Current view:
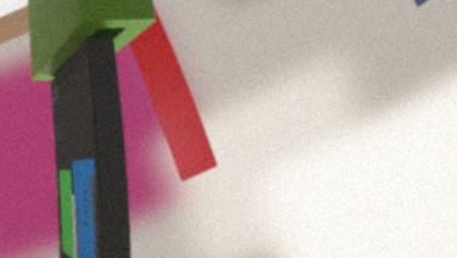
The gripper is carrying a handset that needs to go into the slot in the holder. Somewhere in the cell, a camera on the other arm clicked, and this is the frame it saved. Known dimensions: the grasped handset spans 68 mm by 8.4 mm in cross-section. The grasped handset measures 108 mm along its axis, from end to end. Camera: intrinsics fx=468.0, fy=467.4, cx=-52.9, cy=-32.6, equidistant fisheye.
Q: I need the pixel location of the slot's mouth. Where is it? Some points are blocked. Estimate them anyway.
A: [82, 56]
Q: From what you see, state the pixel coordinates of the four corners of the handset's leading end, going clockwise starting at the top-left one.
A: [87, 36], [111, 34], [68, 80], [51, 81]
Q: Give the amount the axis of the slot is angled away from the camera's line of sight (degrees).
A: 77
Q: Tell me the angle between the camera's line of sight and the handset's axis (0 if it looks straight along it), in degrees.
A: 78
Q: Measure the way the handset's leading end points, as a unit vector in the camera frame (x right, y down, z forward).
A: [-0.02, -0.91, 0.42]
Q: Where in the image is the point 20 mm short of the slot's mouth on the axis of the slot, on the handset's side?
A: [86, 112]
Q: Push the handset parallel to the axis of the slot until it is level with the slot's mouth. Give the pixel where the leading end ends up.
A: [75, 55]
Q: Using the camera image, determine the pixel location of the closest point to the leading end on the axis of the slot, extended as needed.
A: [82, 63]
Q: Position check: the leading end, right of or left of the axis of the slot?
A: Left
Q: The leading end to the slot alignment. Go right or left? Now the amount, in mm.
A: 2.3 mm right
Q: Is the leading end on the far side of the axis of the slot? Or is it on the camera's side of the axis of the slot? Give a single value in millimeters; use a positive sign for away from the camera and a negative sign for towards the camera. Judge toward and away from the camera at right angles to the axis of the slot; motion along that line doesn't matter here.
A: -2.6
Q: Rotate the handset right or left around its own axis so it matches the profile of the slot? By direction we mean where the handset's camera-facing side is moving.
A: Right
